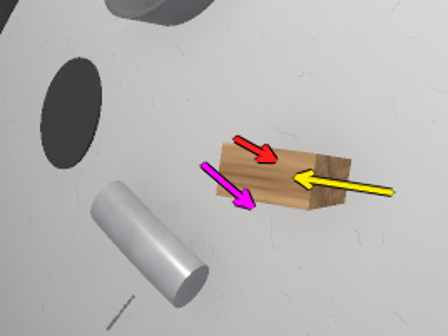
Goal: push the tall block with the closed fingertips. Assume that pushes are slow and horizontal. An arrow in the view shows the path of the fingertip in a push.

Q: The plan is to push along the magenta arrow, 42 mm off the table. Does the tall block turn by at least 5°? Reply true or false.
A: true
